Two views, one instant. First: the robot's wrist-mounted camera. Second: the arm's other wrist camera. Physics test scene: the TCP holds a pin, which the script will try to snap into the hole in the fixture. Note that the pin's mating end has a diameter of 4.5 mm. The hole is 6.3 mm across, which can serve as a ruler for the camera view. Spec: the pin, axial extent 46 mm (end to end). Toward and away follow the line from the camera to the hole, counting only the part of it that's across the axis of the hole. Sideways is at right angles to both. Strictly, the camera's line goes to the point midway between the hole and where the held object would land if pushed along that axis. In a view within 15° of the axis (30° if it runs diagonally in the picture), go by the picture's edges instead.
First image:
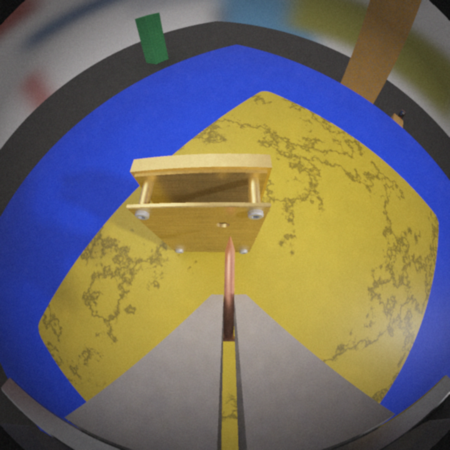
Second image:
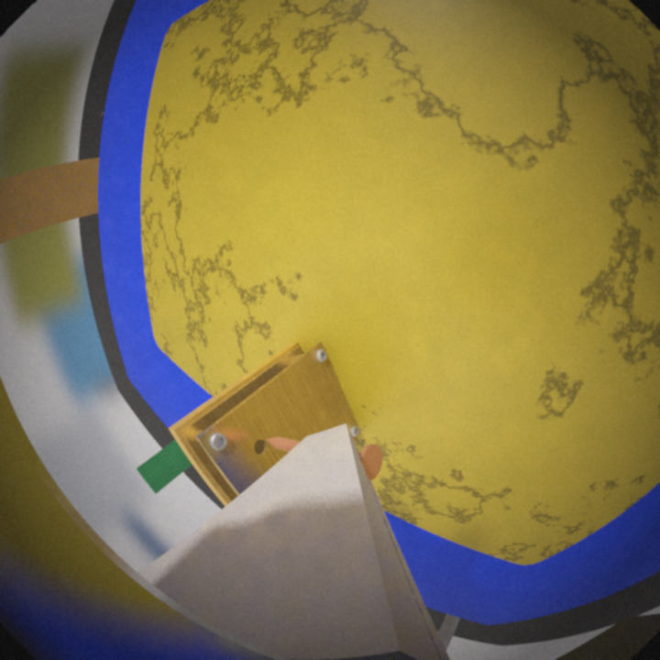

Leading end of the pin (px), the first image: (230, 236)
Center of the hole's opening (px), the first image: (222, 224)
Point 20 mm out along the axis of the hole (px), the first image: (222, 267)
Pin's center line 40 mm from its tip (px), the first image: (228, 325)
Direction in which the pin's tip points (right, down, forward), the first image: [0.02, -0.91, 0.42]
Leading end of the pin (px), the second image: (267, 439)
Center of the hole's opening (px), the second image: (260, 447)
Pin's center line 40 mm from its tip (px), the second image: (352, 459)
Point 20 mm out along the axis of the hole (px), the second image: (296, 453)
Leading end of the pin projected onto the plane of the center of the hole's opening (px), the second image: (258, 438)
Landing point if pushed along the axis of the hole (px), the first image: (230, 225)

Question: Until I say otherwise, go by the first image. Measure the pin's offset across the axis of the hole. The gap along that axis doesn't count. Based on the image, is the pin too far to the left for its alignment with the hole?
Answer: No

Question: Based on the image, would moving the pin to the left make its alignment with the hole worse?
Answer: No

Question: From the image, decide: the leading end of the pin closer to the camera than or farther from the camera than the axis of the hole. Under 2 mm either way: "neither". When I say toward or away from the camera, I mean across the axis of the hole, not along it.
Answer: neither

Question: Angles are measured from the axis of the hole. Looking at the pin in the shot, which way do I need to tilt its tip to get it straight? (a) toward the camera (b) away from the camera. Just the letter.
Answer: a

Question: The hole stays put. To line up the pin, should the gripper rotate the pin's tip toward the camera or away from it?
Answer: Rotate the tip 4° toward the camera.

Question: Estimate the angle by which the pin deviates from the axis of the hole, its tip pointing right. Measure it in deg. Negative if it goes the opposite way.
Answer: 1
